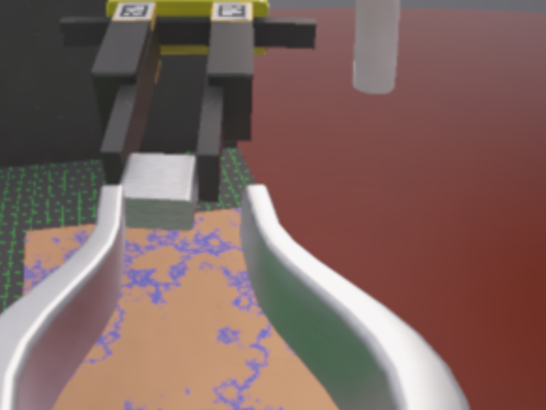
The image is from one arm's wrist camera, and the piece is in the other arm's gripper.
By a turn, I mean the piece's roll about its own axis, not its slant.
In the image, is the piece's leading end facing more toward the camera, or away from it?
toward
